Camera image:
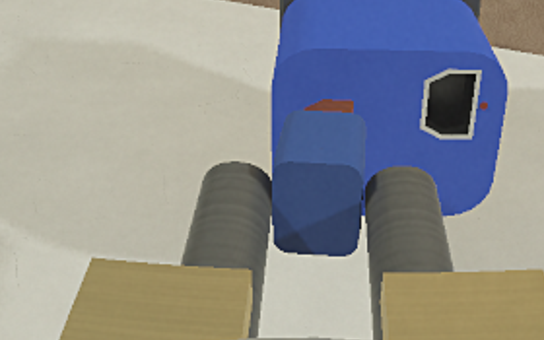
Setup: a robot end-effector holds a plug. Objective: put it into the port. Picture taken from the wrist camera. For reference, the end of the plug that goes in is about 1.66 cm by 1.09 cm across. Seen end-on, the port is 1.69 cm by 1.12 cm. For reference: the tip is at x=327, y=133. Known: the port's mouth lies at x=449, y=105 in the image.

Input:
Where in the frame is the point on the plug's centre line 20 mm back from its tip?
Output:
x=321, y=177
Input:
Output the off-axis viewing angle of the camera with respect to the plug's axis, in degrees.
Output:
26°
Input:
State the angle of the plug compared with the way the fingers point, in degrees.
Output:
7°
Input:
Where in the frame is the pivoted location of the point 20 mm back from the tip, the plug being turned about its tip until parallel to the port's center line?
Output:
x=327, y=185
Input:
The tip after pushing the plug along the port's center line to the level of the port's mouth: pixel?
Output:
x=327, y=105
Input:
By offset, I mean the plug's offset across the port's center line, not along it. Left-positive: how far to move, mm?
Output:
-29 mm
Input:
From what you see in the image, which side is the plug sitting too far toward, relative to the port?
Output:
The left
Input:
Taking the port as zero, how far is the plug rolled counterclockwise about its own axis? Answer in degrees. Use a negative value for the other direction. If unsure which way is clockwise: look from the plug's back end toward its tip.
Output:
0
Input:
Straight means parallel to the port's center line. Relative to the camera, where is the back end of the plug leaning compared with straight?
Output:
Toward the camera
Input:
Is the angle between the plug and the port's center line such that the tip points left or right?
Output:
Right
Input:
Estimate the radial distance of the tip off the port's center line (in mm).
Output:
29 mm
